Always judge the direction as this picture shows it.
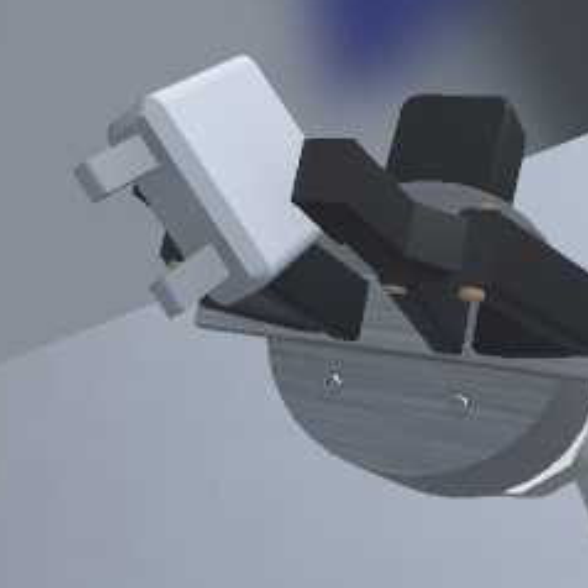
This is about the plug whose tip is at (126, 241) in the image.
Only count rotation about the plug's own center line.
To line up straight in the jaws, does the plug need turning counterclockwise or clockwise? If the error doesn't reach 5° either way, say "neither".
Clockwise
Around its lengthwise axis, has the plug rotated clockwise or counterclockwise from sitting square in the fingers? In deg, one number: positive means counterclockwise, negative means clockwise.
+30.0
